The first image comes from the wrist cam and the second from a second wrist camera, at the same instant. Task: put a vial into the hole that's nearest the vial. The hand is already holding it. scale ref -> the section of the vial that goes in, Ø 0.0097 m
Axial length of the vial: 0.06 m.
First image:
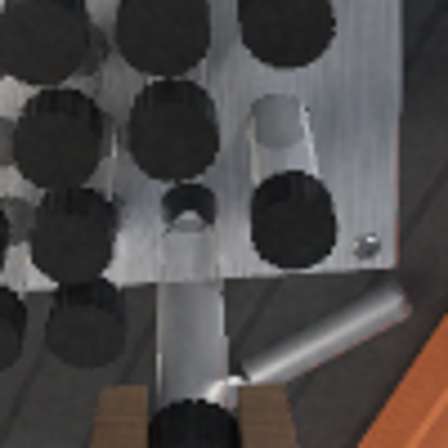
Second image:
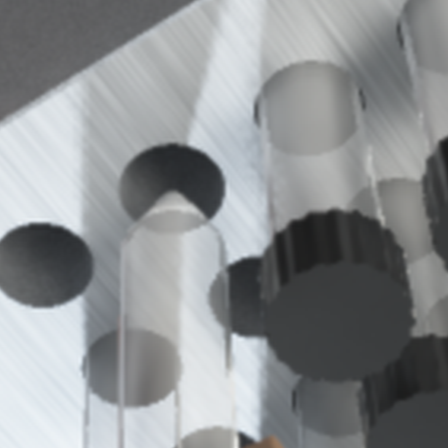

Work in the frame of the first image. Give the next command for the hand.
It's lined up and straight, so guide it straight in.
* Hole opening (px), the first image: [189, 208]
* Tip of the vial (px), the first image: [189, 215]
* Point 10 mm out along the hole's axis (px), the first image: [189, 241]
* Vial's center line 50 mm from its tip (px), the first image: [192, 418]
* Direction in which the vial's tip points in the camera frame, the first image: [0.00, -0.57, 0.82]
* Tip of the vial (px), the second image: [172, 202]
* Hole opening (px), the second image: [172, 189]
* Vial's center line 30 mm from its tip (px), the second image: [176, 399]
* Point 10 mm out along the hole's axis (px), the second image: [173, 248]
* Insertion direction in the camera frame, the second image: [-0.01, -0.57, 0.82]
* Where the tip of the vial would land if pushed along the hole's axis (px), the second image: [172, 189]
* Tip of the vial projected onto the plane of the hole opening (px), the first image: [189, 208]

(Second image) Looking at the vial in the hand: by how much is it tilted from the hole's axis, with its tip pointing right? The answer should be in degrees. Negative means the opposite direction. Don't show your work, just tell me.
0
